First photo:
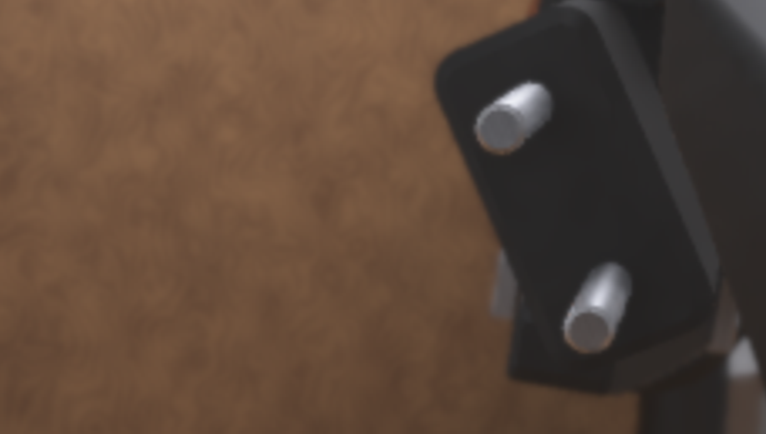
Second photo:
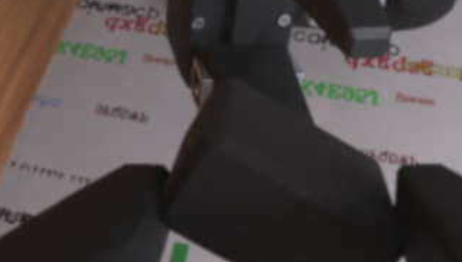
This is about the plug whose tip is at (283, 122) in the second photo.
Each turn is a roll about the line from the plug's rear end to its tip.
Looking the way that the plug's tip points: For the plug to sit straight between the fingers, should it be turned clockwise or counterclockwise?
Counterclockwise
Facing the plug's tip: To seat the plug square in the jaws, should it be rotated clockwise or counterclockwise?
Clockwise
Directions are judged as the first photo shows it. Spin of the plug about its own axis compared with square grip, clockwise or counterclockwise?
Counterclockwise
